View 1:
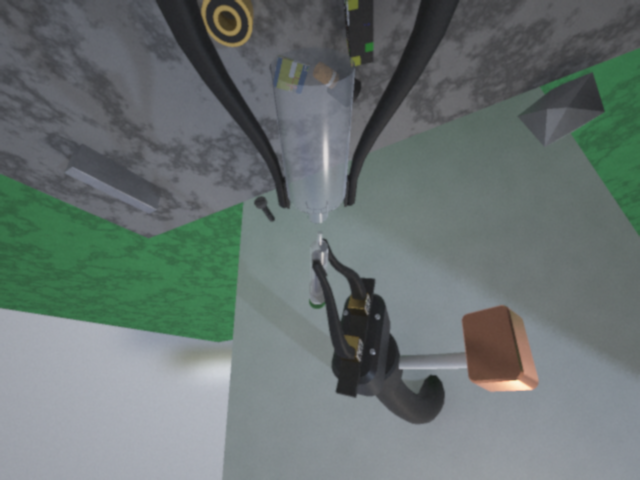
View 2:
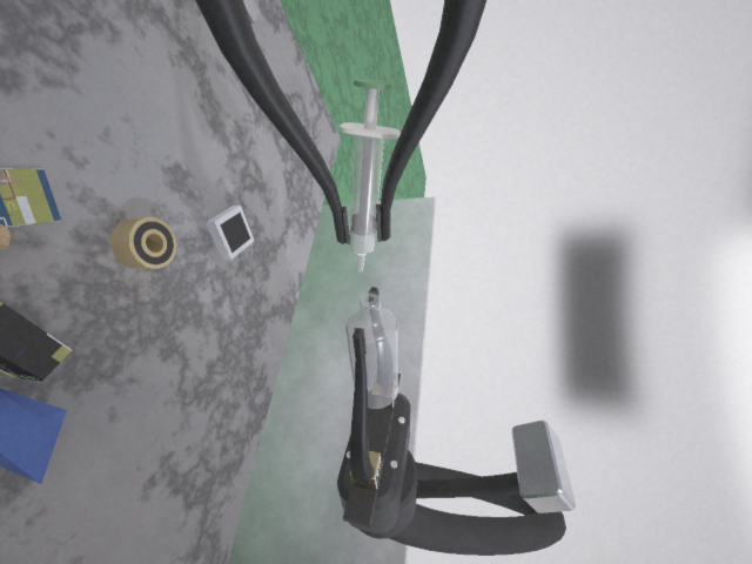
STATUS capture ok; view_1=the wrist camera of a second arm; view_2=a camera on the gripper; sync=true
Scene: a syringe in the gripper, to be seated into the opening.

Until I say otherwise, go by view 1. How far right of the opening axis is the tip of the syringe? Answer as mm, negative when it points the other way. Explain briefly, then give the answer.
Tip at [320, 232], opening at [317, 216]
Gap along the axis ≈ 18.9 mm
Pushed straight in, it lands at [319, 211]
Its miss has a component of 2.3 px right
Scale that way ≈ 1.83 px/mm
Offset = 2.3 / 1.83 = 1.3 mm
Final answer: +1.3

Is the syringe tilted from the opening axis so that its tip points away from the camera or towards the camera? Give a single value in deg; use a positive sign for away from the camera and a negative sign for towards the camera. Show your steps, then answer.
Tip at [320, 232]
50 mm back along its center line: [318, 281]
If it were straight, that would be at [321, 273]
The difference has a component of 7.4 px towards the camera
At about 1.2 px/mm, that's 7.4 / 1.2 = 6.2 mm
Its back end leans asin(6.2 / 50) = 7° that way, so its tip points away from the camera
Final answer: +7

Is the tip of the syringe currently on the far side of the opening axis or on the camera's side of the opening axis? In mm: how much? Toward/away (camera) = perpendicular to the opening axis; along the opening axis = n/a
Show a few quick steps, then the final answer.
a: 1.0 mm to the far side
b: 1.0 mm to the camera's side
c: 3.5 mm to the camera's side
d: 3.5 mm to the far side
View 1: tip at [320, 232], opening at [317, 216]
View 2: tip at [359, 270], opening at [369, 299]
Let g be the gap along the axis, d the offset away from view 1's camera, and s the offset to the right in view 1
s ≈ 1.2 mm
In view 1 it looks 9.8 mm out along the axis: 0.66 g - 0.75 d = 9.8
In view 2 it looks 14.3 mm out along the axis: 0.77 g + 0.17 d - 0.62 s = 14.3
Solving: g = 18.8 mm, d = 3.5 mm
Final answer: d
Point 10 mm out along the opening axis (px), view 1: [317, 227]
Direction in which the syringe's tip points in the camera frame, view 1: [0.03, -0.69, -0.72]
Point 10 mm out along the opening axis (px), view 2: [368, 284]
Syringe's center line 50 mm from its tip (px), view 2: [367, 164]
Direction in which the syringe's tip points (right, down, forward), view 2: [-0.09, 0.81, 0.59]
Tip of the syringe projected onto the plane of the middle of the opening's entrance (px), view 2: [362, 300]

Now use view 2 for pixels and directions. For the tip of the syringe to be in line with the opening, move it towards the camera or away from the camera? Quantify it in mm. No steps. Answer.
Away, 0.2 mm

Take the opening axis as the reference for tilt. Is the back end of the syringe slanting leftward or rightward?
It slants rightward.

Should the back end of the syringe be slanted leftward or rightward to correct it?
It should be slanted leftward.

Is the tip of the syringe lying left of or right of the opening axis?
Left

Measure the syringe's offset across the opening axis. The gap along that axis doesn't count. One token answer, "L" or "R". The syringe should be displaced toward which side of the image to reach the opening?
R
